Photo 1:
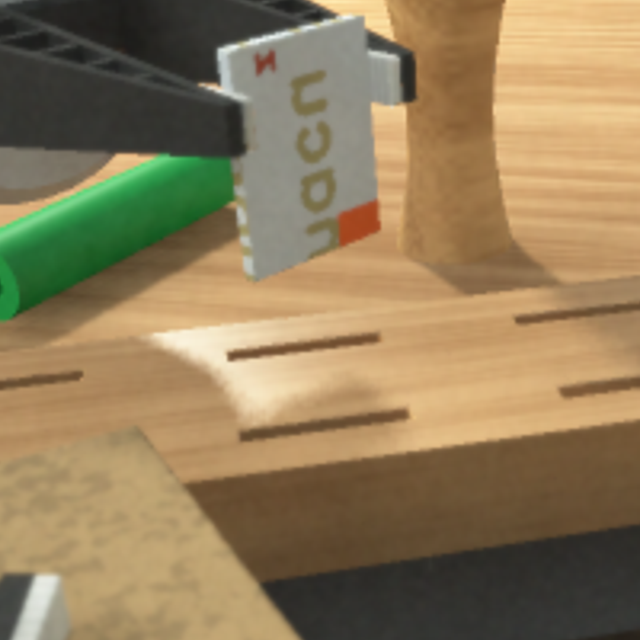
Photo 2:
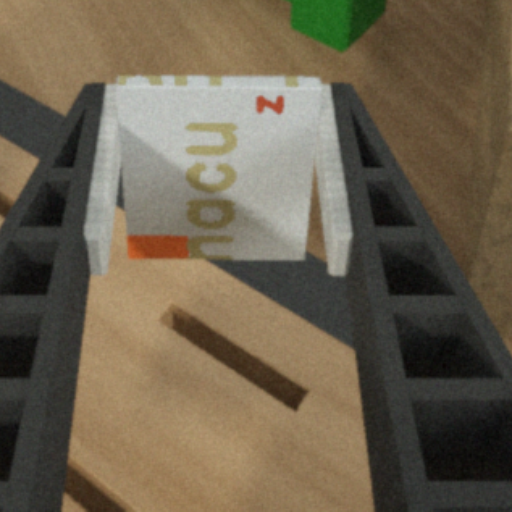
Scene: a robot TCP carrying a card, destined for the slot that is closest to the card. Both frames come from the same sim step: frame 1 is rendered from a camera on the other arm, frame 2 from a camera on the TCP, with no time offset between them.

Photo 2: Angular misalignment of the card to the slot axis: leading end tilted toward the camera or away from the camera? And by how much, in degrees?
0 deg

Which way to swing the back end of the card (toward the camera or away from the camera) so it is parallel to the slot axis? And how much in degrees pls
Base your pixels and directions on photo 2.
0 deg

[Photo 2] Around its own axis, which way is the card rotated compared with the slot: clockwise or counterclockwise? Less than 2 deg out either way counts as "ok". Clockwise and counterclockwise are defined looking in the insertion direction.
Counterclockwise

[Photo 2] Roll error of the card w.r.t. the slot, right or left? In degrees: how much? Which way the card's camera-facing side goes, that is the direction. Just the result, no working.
Right, 35 deg

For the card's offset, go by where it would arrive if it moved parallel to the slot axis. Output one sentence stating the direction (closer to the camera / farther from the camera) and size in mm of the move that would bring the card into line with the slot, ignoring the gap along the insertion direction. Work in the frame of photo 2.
Move it 1.6 mm farther from the camera.

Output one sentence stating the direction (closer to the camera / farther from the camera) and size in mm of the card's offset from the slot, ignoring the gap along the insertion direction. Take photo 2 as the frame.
The card is 1.6 mm closer to the camera.
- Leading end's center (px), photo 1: (315, 254)
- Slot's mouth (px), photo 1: (325, 423)
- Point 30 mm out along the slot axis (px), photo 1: (308, 236)
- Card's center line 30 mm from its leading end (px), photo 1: (295, 46)
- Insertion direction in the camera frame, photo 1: [0.04, 0.90, 0.44]
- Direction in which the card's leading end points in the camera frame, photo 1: [0.05, 0.90, 0.44]
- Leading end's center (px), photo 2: (216, 253)
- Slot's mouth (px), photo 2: (230, 353)
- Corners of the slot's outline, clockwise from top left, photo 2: (171, 301), (308, 389), (295, 410), (157, 319)
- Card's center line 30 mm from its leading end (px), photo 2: (218, 93)
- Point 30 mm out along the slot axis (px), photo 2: (232, 226)
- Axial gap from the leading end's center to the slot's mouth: 26.2 mm
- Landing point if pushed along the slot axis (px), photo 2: (215, 362)
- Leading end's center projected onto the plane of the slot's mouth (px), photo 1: (329, 414)

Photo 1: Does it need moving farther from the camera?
No.

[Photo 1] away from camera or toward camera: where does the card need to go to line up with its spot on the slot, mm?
toward camera, 2.6 mm
